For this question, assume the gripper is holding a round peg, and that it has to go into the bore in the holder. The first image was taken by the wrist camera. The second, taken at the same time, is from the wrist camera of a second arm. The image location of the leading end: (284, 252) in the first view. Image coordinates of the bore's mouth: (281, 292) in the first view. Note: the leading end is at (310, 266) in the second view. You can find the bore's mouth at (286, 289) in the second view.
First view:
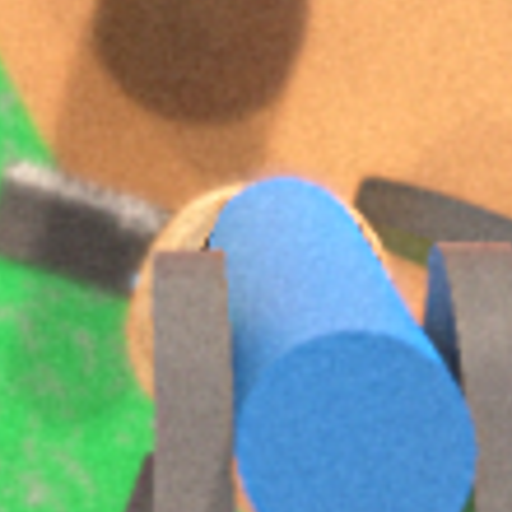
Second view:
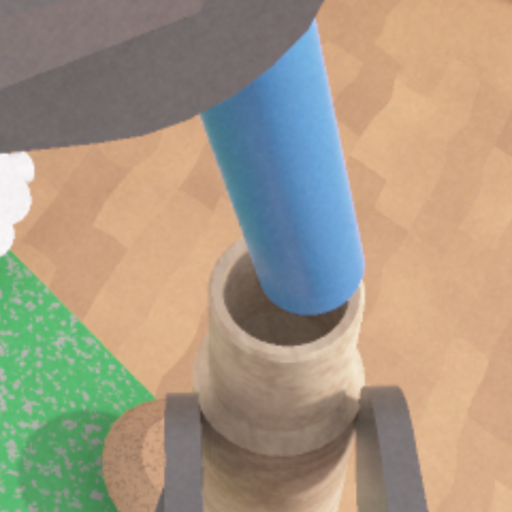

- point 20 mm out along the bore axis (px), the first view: (310, 267)
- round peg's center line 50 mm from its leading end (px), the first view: (341, 410)
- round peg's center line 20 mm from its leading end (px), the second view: (272, 131)
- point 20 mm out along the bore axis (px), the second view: (299, 145)
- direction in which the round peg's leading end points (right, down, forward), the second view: [0.25, 0.48, 0.84]
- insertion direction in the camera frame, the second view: [0.05, 0.54, 0.84]
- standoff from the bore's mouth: 2.3 mm
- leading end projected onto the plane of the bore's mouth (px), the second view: (309, 281)
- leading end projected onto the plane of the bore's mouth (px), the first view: (281, 256)
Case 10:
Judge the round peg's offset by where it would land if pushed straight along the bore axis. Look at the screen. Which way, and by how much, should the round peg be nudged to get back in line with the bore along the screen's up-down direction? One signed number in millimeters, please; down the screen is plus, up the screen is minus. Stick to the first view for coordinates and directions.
+2.1 mm
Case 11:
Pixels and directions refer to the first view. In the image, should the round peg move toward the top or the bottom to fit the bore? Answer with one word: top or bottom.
bottom
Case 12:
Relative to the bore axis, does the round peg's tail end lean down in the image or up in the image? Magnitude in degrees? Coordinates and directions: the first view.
down, 11.3 degrees
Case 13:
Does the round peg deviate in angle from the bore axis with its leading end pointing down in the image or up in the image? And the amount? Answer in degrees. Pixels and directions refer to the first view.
up, 11.3 degrees
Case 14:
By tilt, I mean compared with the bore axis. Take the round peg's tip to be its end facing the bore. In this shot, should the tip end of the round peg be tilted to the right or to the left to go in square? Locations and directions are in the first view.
It should be tilted to the left.
